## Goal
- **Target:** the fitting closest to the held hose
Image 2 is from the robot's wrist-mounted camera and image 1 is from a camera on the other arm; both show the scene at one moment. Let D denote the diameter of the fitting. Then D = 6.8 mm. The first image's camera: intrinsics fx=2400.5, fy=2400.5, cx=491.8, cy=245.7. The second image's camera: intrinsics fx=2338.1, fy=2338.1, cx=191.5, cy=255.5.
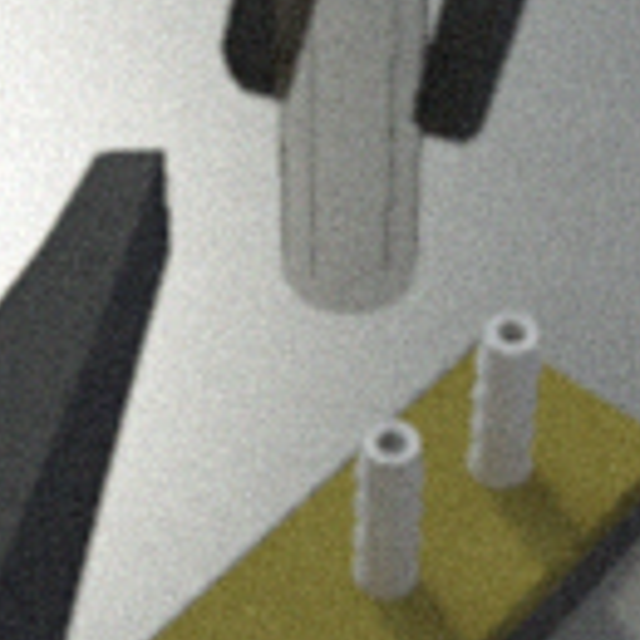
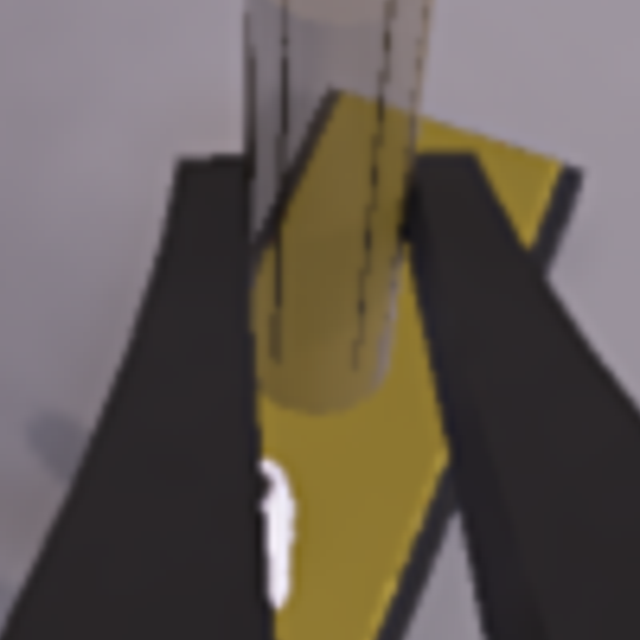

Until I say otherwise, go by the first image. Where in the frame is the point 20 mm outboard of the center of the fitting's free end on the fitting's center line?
x=396, y=306
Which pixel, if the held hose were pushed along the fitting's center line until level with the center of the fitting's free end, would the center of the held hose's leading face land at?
x=346, y=432
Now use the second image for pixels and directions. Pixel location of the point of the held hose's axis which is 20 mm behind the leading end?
x=324, y=217
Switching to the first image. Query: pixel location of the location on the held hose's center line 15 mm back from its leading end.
x=350, y=148
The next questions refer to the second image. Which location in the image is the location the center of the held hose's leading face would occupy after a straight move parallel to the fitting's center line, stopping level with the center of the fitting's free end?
x=306, y=482
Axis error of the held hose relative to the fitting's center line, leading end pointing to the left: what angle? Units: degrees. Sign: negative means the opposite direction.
0
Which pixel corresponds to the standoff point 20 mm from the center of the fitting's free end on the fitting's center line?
x=258, y=376
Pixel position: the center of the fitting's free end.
x=256, y=484
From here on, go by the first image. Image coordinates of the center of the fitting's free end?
x=391, y=442
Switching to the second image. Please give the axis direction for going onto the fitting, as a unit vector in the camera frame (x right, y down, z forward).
[0.01, 0.54, 0.84]
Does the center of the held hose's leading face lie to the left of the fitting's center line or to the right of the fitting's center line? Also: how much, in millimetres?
5 mm right
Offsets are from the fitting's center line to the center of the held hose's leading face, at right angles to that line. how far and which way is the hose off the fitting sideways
5 mm right
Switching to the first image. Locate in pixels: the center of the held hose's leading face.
x=348, y=266
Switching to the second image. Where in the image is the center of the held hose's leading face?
x=315, y=350
